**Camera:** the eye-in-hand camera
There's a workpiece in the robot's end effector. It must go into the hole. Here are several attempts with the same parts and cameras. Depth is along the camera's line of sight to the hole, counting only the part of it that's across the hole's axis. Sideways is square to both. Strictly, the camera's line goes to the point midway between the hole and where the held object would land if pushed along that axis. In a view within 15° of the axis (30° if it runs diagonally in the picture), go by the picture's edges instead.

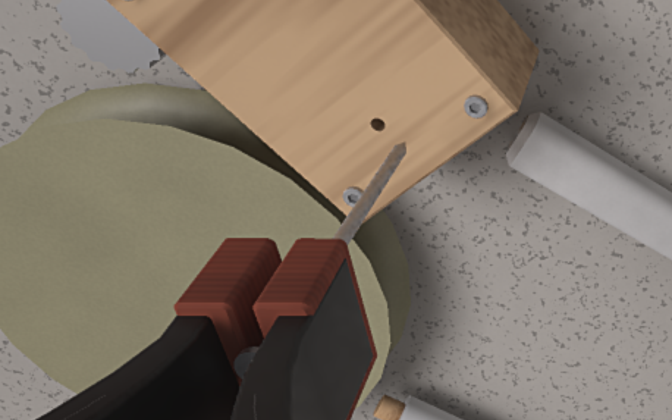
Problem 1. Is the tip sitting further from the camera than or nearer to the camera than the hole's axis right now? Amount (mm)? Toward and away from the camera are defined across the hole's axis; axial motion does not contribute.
6 mm nearer
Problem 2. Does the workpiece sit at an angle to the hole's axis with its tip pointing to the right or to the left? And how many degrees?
1.5° right
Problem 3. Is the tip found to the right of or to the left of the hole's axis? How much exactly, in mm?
6 mm right
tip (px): (404, 142)
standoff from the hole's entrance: 10 mm

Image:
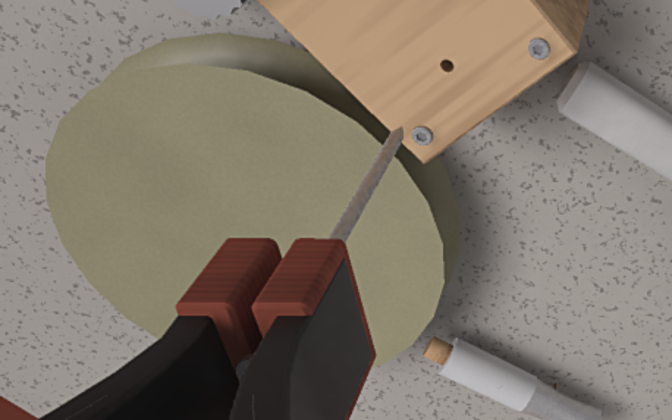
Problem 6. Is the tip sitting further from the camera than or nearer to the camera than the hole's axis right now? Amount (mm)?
1 mm further
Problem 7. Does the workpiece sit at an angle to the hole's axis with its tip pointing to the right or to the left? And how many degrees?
0.0°
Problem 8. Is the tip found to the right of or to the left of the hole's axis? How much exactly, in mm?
2 mm left
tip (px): (401, 127)
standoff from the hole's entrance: 28 mm

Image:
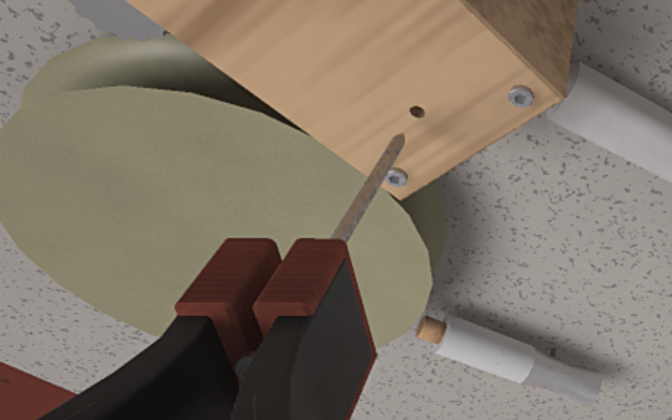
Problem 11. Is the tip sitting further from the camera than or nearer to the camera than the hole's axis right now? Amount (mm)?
3 mm further
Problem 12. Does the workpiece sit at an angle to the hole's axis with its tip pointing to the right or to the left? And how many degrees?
6.5° right
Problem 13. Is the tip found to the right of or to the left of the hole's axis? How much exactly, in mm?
1 mm left
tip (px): (403, 133)
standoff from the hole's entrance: 3 mm

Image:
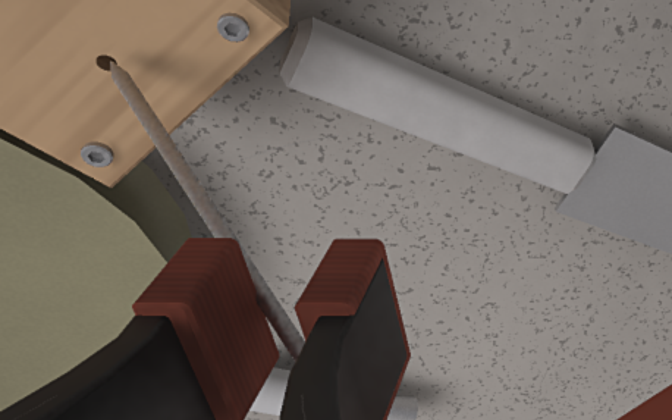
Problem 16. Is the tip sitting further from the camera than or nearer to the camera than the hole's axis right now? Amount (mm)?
2 mm nearer
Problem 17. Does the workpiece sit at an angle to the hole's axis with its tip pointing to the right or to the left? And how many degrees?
28.0° left
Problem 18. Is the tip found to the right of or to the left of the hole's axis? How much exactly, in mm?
1 mm right
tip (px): (111, 62)
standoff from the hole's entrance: 2 mm

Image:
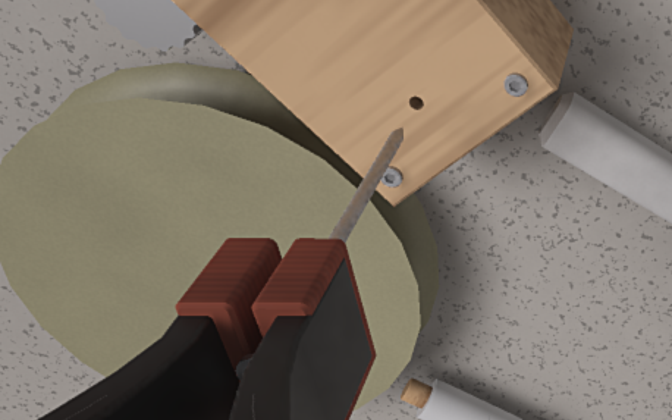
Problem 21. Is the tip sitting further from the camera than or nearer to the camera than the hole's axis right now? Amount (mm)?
0 mm
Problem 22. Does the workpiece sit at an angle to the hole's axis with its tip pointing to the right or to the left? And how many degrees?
0.0°
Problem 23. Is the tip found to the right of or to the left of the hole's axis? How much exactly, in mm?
0 mm
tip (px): (402, 127)
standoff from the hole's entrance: 11 mm

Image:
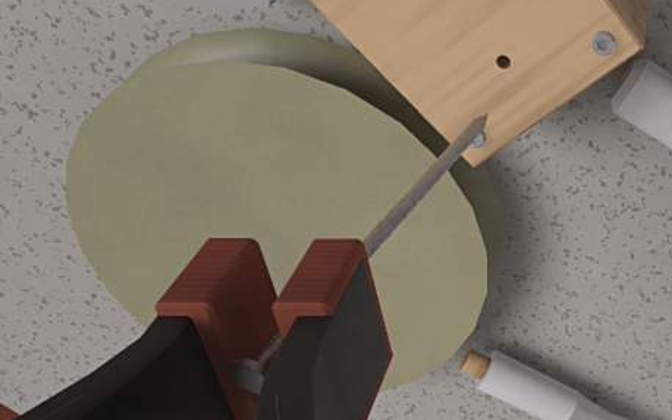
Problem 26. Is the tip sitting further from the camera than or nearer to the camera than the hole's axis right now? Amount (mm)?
2 mm further
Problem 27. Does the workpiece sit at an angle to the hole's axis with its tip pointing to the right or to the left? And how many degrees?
11.9° right
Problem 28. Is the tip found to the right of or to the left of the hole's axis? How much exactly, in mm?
1 mm right
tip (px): (487, 114)
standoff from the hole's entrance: 18 mm

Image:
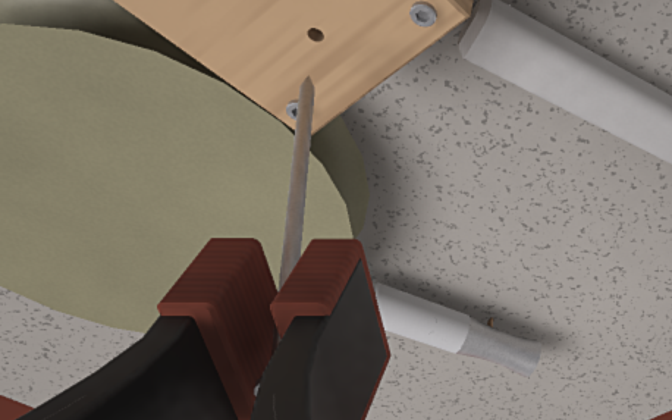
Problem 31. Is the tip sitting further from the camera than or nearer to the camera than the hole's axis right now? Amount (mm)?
2 mm further
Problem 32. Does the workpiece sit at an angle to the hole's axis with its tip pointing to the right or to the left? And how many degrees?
7.7° left
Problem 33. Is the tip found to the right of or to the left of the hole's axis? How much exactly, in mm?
1 mm right
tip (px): (308, 76)
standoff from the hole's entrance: 9 mm

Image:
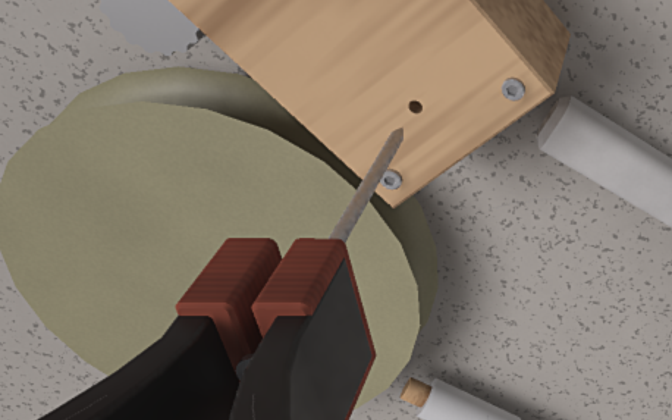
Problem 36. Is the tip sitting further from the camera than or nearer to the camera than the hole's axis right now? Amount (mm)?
2 mm nearer
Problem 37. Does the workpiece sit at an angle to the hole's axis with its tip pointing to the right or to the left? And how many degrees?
0.0°
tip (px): (402, 127)
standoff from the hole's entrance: 13 mm
